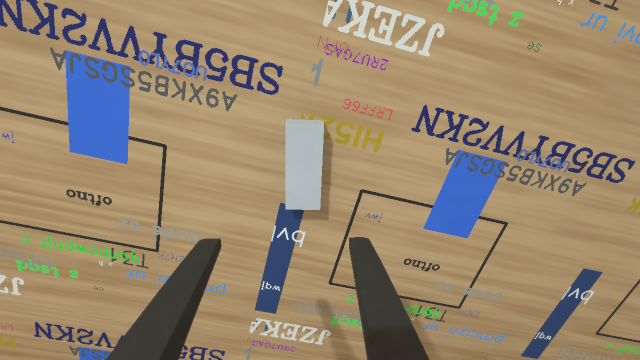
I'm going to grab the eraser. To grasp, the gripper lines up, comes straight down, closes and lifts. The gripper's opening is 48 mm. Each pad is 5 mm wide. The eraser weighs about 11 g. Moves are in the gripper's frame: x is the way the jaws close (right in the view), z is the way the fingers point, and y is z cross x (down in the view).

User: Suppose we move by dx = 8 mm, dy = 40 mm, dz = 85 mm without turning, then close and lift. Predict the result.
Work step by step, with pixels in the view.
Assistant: Open fingertips: (271, 218) and (344, 217)
Their height above the table: 4 mm
Way in: clear.
Between the pads: nothing. They close 8 mm to the side of it.
Answer: The fingers miss it, and close on air.
